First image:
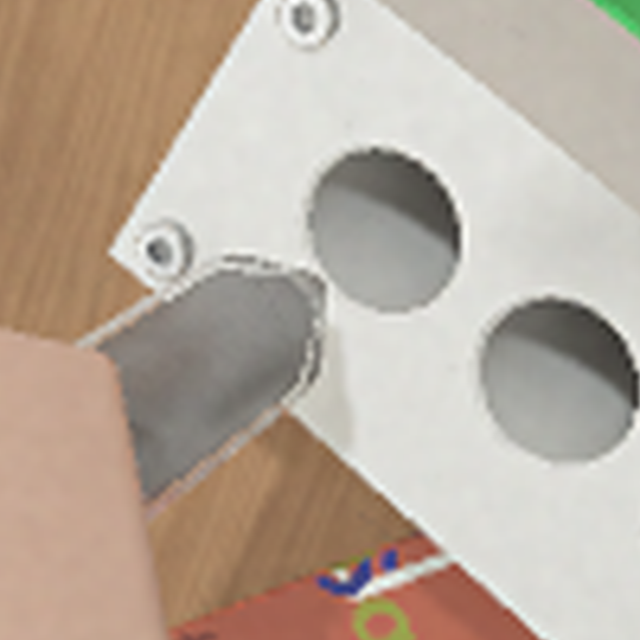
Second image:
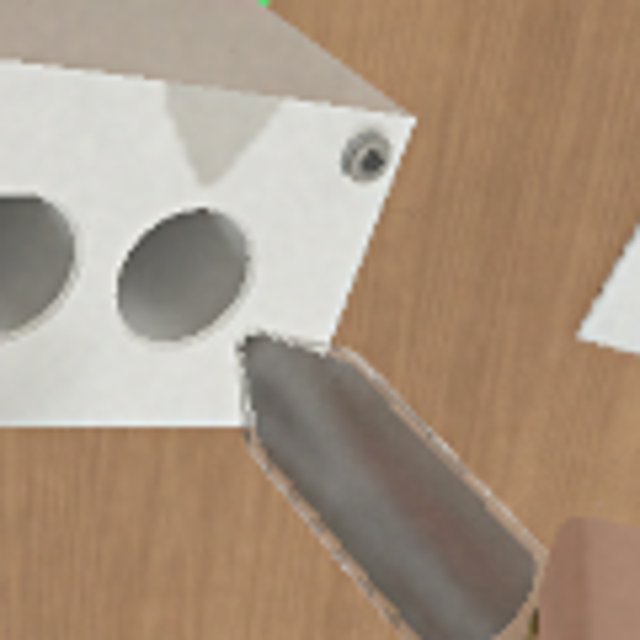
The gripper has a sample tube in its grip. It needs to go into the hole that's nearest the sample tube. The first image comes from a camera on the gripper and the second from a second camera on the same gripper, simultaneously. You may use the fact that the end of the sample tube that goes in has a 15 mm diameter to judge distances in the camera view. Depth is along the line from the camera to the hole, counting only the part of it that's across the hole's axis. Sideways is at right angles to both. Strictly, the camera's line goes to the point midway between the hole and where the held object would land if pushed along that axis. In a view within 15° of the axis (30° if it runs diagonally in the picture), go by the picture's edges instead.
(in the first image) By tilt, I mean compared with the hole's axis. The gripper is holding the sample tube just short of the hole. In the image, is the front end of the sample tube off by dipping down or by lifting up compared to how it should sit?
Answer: up
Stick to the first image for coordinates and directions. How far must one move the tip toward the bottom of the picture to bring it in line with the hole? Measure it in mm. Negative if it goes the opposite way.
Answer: -1
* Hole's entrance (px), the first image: x=380, y=233
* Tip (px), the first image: x=309, y=290
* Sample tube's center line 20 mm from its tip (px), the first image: x=213, y=359
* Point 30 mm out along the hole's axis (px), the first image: x=237, y=319
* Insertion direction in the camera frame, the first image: [0.61, -0.28, 0.74]
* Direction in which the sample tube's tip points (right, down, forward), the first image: [0.58, -0.31, 0.76]
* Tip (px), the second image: x=251, y=342
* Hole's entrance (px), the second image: x=186, y=279
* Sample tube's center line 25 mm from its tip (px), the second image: x=363, y=470
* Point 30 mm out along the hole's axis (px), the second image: x=319, y=416
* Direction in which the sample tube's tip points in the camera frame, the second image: [-0.57, -0.57, 0.60]
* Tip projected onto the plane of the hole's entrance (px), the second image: x=182, y=272
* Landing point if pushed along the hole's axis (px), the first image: x=382, y=245
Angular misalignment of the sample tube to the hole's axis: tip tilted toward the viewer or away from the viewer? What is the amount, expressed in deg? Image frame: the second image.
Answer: 2 degrees away
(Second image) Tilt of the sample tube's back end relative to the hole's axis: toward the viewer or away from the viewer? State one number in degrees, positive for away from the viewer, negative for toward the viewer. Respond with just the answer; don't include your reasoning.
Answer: -2
